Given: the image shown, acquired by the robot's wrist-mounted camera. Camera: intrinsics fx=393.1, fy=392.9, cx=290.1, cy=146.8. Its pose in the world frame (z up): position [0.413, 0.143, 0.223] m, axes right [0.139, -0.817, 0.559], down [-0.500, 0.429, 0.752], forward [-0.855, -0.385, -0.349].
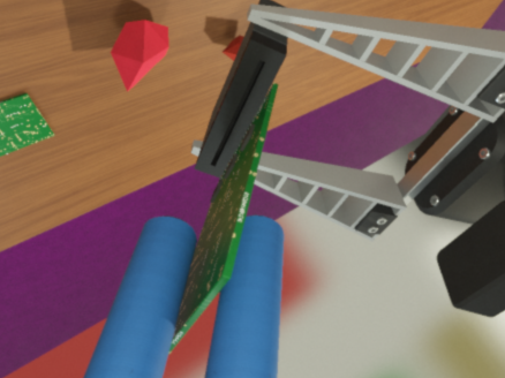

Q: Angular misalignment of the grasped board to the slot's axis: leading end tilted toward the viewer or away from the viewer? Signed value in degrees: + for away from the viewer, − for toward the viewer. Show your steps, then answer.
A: If it were straight, the grasped board would be seen about 39° from end-on
It's seen about 42° from end-on
Its tail end leans 42 - 39 = 3° away from the viewer, so its leading end points toward the viewer
So: -3
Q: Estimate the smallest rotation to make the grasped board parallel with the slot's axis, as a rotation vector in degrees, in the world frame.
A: [4, 1, -3]
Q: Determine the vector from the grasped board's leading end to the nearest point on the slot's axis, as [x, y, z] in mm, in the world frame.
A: [1.1, 3.4, -3.3]
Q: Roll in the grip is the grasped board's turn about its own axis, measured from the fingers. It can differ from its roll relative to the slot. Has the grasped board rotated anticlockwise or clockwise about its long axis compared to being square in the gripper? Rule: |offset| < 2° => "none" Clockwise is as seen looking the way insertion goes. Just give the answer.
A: clockwise
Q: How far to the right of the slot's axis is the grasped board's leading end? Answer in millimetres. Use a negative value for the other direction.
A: 4.8
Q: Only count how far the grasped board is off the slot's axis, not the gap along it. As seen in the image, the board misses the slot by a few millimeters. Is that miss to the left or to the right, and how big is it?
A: To the right, 4.8 mm
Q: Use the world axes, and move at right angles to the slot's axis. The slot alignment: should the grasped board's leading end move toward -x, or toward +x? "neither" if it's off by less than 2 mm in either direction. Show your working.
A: Move to the right ≈ -4.8 mm, along [-0.08, -0.76, 0.65]
Move away from the viewer ≈ -0.7 mm, along [-0.94, 0.28, 0.21]
x: -4.8 × -0.08 + -0.7 × -0.94 = 1.0 mm
So: neither
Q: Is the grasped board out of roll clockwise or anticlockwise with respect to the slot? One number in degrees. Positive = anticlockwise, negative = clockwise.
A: -1
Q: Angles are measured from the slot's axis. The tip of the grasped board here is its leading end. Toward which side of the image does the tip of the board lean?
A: Right
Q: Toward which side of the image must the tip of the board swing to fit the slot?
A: Left
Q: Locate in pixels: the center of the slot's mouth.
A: (235, 118)
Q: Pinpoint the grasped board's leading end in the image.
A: (245, 137)
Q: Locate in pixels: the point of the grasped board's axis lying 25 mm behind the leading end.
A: (228, 191)
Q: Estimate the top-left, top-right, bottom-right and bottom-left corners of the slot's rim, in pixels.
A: (259, 60), (265, 62), (215, 166), (210, 164)
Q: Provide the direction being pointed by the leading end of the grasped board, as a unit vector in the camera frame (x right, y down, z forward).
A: [0.11, -0.65, 0.75]
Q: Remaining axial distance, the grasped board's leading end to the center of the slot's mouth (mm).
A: 8.0 mm
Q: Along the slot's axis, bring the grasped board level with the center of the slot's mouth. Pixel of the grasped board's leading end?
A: (248, 123)
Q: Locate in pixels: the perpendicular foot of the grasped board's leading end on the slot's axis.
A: (231, 132)
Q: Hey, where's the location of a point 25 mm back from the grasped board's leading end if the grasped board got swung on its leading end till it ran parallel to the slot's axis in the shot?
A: (235, 189)
